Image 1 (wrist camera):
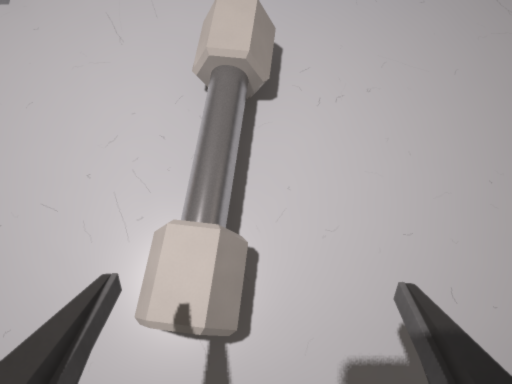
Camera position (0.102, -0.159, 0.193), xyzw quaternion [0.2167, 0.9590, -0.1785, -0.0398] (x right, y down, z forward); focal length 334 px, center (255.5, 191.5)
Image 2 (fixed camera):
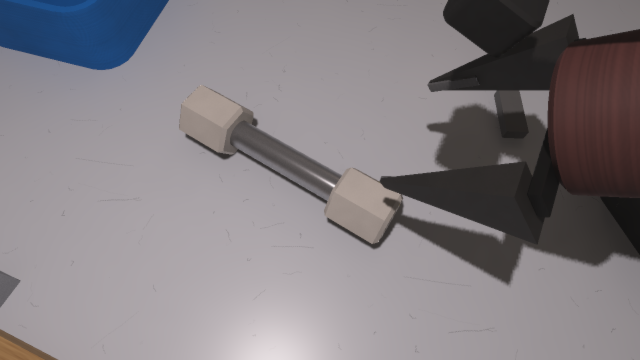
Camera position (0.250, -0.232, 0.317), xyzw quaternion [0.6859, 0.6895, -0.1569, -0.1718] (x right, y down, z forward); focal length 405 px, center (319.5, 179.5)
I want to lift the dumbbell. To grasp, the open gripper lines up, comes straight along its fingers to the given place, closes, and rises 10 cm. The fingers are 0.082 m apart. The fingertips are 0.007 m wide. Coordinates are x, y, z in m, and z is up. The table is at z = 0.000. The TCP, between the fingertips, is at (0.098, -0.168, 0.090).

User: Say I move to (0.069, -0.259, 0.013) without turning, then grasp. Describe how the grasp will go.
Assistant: It's held firmly, and lifts cleanly.

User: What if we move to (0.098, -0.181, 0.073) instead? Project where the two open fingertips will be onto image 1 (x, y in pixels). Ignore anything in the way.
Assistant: (128, 254) and (356, 261)

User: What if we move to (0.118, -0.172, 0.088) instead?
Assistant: (56, 299) and (329, 308)

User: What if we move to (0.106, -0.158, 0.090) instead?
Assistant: (104, 327) and (392, 336)

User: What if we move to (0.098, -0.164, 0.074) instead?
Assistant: (141, 296) and (383, 304)

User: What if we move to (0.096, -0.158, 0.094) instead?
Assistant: (131, 310) and (427, 320)

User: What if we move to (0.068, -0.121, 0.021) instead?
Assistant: (271, 362) and (450, 368)
